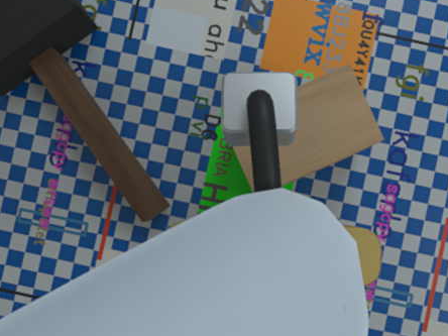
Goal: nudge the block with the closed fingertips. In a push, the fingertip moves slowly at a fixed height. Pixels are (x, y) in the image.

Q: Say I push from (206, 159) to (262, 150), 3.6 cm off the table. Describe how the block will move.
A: It slides along with almost no turn.
